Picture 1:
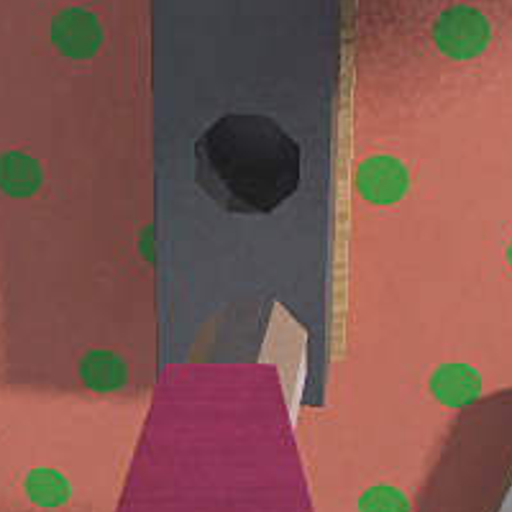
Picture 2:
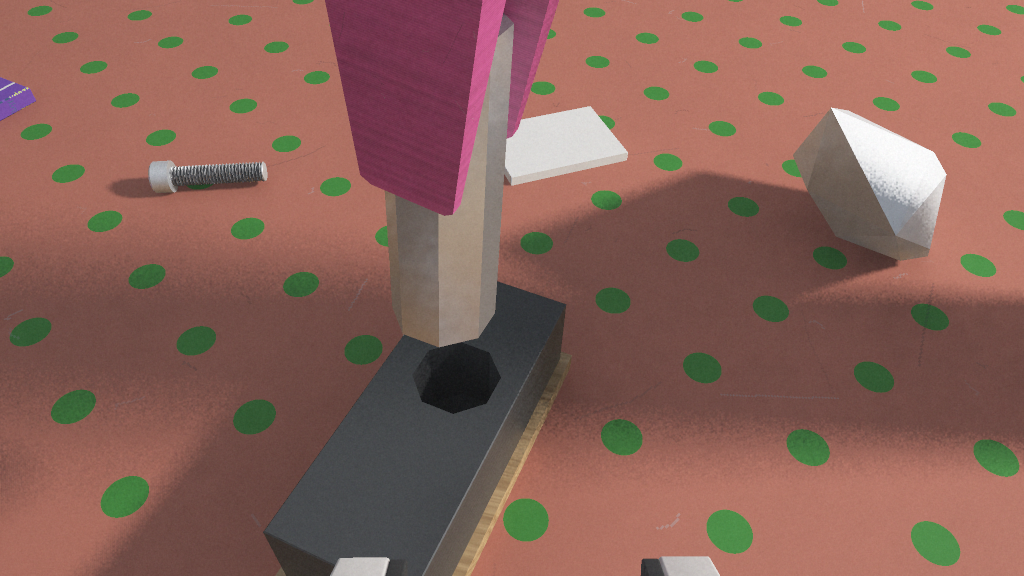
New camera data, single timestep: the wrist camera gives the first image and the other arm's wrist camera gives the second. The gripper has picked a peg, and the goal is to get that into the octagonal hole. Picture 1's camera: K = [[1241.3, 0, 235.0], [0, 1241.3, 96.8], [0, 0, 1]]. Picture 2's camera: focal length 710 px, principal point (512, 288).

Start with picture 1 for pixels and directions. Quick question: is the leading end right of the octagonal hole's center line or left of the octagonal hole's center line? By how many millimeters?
11.4 mm right
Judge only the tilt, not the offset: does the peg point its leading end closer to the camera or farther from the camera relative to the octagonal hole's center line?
farther
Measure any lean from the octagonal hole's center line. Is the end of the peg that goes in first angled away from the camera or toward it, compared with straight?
away
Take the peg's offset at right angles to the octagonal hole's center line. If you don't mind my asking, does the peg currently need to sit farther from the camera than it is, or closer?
closer
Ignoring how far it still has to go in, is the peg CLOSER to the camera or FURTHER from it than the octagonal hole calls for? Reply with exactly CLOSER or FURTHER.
FURTHER
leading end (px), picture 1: (252, 349)
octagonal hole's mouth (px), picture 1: (246, 164)
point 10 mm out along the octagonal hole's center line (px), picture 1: (240, 182)
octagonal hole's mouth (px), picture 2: (456, 376)
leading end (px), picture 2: (443, 310)
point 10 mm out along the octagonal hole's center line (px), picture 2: (455, 352)
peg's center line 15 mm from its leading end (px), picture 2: (443, 250)
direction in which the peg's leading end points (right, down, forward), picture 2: [-0.06, 0.75, 0.66]
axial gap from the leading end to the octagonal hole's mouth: 46.1 mm
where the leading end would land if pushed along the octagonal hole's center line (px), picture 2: (452, 435)
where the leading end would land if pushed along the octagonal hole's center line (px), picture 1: (280, 240)
